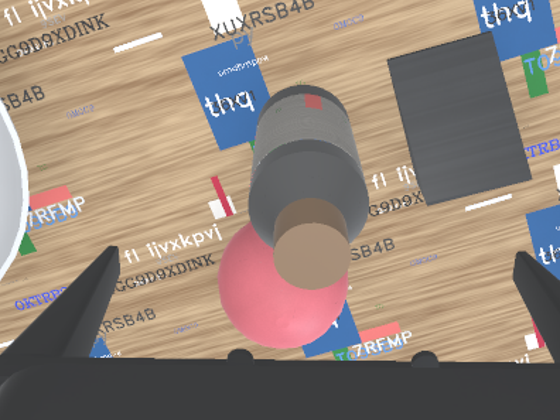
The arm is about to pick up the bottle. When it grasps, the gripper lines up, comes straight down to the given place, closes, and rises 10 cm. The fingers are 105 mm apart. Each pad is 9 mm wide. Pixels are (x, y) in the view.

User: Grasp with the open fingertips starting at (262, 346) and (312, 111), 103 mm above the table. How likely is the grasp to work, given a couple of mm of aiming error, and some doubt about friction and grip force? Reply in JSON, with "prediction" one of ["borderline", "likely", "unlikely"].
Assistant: {"prediction": "borderline"}
